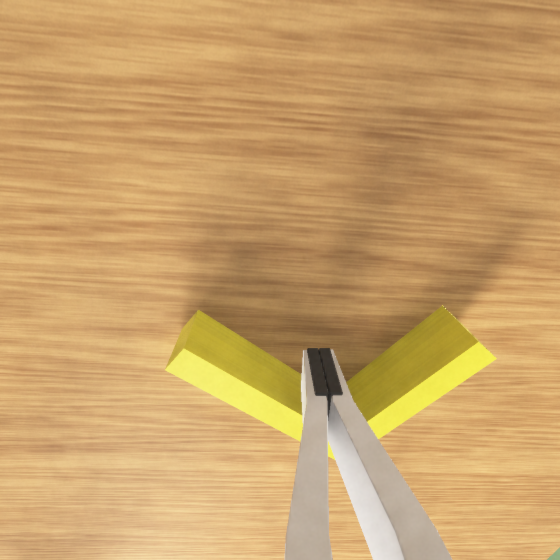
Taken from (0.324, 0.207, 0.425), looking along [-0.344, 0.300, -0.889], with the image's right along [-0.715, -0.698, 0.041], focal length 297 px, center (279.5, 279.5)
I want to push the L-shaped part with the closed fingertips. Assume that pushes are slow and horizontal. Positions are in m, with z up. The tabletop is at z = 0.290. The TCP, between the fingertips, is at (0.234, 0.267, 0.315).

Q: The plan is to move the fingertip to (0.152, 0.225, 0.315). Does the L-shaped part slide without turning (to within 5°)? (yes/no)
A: no

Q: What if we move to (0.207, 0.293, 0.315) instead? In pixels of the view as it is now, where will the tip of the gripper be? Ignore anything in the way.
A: (315, 419)

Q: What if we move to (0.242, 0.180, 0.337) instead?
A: (504, 255)

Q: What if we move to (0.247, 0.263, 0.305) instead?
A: (302, 336)

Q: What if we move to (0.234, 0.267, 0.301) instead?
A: (312, 349)

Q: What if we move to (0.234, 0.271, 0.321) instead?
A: (312, 381)

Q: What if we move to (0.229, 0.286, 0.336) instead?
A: (299, 430)
